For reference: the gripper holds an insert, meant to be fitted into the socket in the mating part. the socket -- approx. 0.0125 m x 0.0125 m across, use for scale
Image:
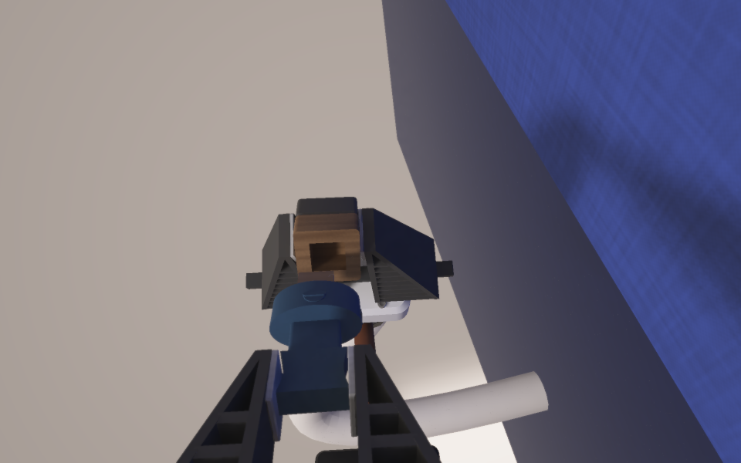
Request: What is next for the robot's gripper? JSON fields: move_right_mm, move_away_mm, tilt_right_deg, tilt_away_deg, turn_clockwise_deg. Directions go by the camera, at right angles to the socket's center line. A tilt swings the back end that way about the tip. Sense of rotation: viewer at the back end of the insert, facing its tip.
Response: {"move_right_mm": 3.3, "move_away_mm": -3.0, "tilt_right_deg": -1, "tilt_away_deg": 7, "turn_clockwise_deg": 0}

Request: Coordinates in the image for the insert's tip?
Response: x=317, y=285

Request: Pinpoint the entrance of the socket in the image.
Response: x=328, y=257

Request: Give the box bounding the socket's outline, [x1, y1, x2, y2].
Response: [309, 241, 346, 271]

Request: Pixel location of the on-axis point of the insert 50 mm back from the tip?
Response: x=313, y=398

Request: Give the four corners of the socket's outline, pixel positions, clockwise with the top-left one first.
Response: x=309, y=243, x=344, y=241, x=346, y=269, x=311, y=271

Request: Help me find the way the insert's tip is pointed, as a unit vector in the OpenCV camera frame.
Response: [-0.08, -0.45, 0.89]

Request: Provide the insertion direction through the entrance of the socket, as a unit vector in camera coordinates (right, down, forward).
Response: [-0.06, -0.56, 0.83]

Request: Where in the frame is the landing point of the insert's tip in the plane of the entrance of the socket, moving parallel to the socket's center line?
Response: x=318, y=263
